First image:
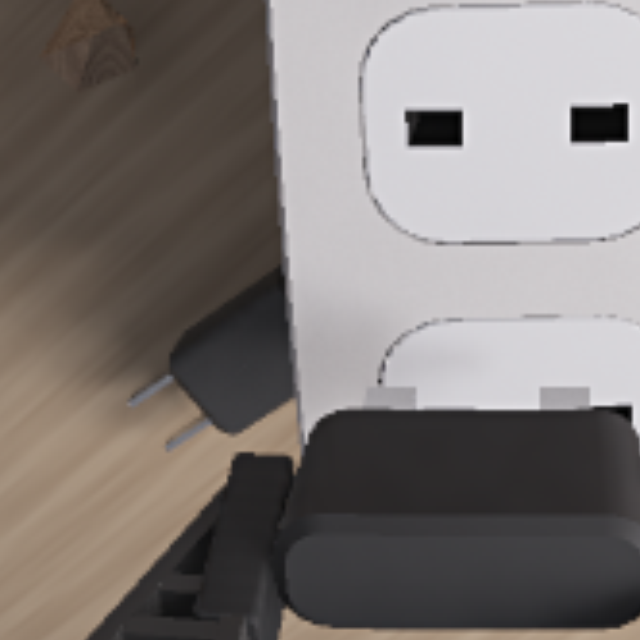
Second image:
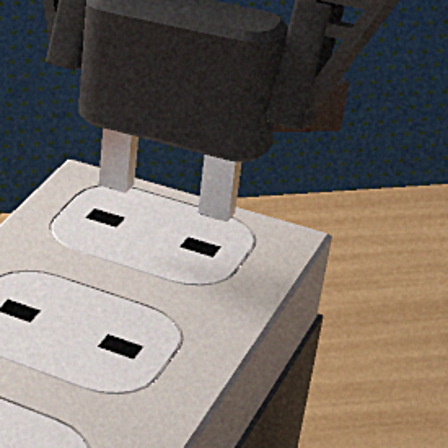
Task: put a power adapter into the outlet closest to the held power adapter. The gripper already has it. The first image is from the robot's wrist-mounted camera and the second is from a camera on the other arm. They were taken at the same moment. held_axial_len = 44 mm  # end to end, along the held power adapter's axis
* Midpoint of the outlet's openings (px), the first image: (527, 423)
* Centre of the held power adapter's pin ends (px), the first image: (478, 399)
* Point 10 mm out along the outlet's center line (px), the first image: (525, 456)
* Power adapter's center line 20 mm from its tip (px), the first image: (473, 472)
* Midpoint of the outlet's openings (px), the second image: (152, 232)
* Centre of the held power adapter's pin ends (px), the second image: (165, 200)
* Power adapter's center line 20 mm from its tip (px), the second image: (173, 116)
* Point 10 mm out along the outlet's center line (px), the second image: (157, 193)
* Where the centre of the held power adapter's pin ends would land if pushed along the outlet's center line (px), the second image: (156, 262)
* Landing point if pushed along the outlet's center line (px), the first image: (484, 352)
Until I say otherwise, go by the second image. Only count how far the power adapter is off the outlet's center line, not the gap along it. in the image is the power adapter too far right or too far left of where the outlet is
too far right
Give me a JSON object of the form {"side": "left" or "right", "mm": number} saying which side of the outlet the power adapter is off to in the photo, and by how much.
{"side": "right", "mm": 2}
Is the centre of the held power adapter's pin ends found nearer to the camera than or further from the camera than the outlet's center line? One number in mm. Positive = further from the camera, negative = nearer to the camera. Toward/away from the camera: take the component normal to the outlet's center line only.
-13
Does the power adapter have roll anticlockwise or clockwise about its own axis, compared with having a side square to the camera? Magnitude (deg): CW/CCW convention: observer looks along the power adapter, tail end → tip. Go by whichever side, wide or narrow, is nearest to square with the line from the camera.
20° clockwise
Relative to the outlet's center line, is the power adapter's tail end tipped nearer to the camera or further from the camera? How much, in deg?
0°
